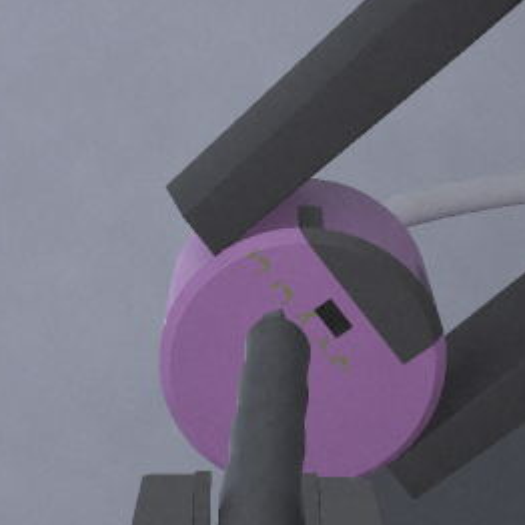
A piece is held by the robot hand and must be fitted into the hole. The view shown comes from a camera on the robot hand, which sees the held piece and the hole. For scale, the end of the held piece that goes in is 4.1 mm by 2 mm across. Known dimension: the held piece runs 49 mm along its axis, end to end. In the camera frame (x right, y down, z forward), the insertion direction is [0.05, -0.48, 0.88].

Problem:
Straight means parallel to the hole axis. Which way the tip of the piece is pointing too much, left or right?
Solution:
It points too much to the right.
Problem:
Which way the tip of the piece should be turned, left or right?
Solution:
It should be turned to the left.
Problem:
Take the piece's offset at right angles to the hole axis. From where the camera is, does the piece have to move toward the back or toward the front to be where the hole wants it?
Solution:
back
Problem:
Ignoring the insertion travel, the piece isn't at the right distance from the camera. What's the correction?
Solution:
Move it farther from the camera.
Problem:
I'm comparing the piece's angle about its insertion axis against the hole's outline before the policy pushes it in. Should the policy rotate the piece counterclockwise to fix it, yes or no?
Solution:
Yes.
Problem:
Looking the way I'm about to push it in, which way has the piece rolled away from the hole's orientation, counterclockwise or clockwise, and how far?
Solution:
Clockwise, 16°.
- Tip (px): [279, 329]
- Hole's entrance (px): [333, 318]
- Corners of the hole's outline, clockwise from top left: [313, 310], [330, 298], [353, 326], [336, 338]
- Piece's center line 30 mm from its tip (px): [264, 474]
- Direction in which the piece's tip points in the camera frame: [0.09, -0.46, 0.88]
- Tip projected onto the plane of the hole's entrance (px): [278, 219]
